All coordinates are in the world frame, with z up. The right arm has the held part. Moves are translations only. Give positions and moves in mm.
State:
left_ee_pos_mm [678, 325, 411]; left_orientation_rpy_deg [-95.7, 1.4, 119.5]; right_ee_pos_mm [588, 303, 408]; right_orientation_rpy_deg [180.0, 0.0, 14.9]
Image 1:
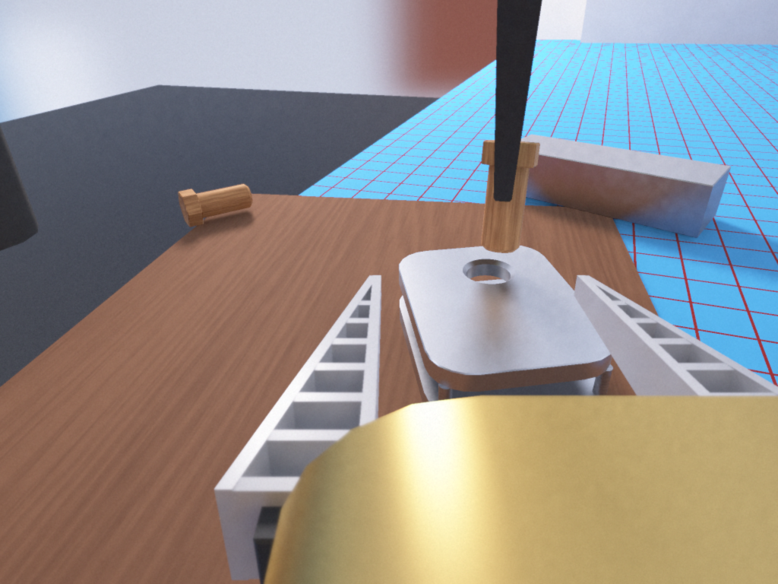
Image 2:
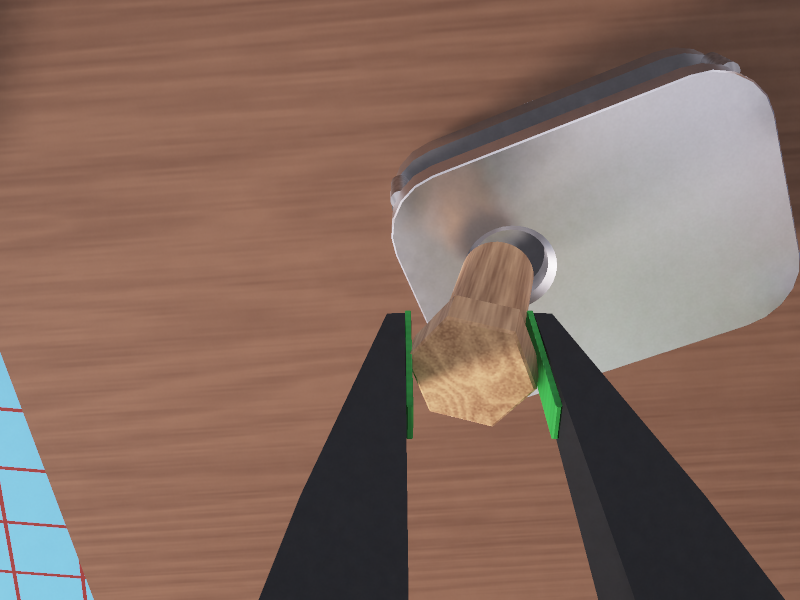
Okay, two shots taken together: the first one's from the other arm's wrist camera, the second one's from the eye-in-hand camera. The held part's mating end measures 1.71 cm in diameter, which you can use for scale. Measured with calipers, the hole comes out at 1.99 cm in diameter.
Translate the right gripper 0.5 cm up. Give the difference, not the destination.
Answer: [0, 0, 5]
